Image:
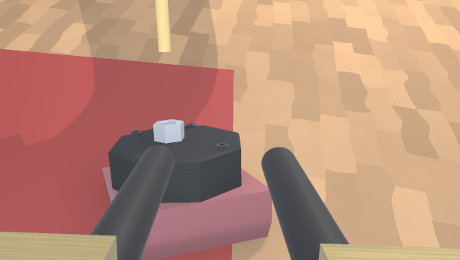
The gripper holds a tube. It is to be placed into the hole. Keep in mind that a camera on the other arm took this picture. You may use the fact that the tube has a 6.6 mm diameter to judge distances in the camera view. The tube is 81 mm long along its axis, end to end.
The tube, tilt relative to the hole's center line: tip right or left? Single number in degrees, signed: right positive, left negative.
0
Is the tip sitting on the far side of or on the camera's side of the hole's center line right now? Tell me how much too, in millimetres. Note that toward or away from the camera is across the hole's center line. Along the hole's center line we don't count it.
Hard to tell from this view: probably between 1.0 mm to the camera's side and 10.0 mm to the far side. A closer look or another angle would help.
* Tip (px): (164, 51)
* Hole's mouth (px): (168, 122)
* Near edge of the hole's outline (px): (168, 124)
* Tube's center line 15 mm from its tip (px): (162, 22)
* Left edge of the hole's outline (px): (160, 123)
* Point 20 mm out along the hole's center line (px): (166, 87)
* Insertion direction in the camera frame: [0.06, 0.93, 0.35]
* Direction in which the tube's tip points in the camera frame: [0.06, 0.93, 0.35]
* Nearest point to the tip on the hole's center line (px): (163, 51)
